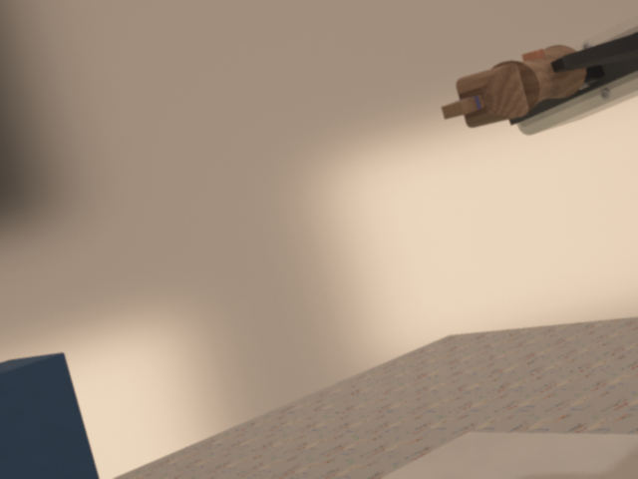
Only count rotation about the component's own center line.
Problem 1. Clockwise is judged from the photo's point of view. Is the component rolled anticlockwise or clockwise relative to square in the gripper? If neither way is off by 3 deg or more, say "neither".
Clockwise

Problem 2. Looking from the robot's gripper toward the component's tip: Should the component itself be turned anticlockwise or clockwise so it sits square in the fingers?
Clockwise

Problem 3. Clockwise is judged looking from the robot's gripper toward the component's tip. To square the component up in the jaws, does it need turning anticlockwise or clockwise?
Clockwise
